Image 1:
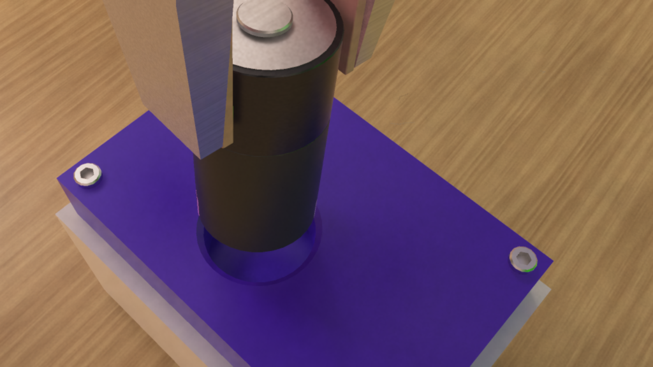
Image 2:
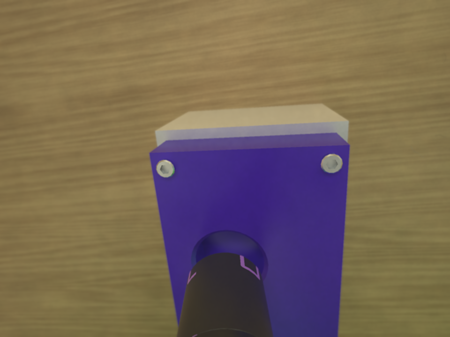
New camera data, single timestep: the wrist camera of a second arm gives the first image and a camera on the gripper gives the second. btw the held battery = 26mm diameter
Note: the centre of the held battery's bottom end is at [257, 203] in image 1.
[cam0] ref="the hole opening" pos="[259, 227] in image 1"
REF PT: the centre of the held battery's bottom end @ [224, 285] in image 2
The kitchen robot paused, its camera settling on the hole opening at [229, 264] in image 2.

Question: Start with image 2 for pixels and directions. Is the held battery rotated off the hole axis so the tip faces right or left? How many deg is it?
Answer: 7 deg left
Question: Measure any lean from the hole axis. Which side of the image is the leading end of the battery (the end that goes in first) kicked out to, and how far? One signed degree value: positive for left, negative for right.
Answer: 7°
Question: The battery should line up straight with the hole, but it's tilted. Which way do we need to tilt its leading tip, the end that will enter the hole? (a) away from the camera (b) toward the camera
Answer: b
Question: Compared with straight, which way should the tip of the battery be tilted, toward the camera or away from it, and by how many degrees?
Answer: Toward the camera, 4°
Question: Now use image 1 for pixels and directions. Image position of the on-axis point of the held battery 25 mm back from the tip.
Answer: [260, 125]
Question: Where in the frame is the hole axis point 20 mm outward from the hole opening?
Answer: [255, 184]
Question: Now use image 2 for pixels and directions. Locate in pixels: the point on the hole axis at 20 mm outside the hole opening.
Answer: [221, 304]
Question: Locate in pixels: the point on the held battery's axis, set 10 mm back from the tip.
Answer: [224, 306]
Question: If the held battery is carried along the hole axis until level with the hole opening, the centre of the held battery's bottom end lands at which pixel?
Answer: [229, 263]
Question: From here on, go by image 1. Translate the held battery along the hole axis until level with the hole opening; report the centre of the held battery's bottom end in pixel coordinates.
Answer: [259, 226]
